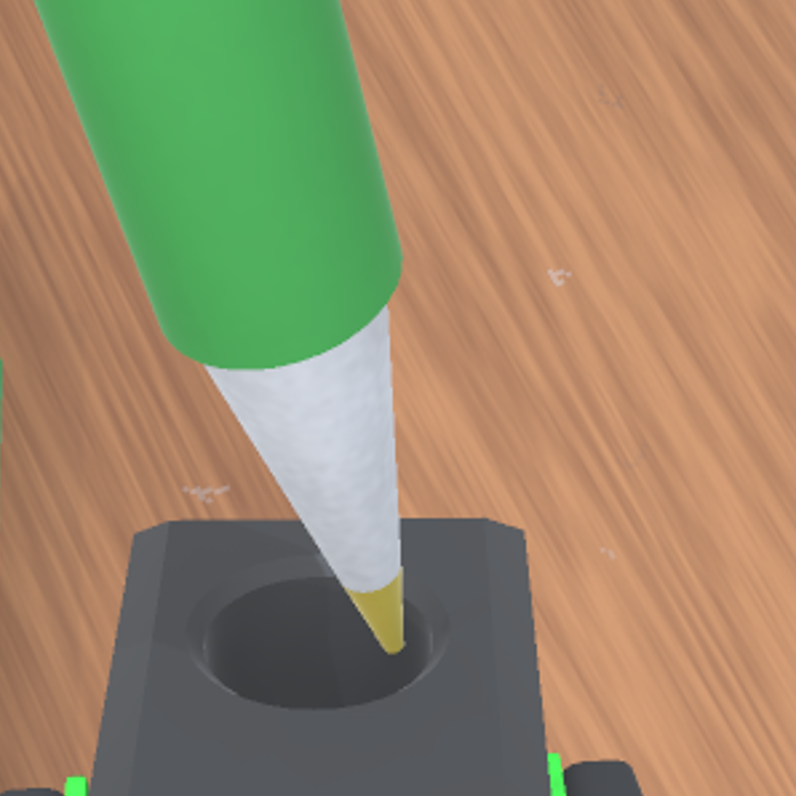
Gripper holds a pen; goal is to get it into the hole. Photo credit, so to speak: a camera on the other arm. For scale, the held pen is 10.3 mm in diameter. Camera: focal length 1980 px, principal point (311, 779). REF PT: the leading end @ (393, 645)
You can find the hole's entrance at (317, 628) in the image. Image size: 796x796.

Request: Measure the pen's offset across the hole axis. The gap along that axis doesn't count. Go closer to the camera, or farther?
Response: Farther.

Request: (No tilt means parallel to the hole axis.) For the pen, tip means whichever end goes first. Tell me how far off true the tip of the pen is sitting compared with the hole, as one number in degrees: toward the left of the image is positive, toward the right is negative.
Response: -12°

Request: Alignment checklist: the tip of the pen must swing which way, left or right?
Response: left

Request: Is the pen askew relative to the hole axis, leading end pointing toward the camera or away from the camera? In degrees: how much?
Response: 14 deg away

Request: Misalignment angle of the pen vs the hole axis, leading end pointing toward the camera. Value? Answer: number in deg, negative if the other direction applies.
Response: -14
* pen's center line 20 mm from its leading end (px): (298, 344)

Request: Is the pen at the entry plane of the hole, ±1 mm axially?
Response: yes
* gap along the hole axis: 0 mm
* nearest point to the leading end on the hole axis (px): (317, 623)
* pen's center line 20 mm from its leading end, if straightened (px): (393, 270)
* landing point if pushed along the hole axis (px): (393, 650)
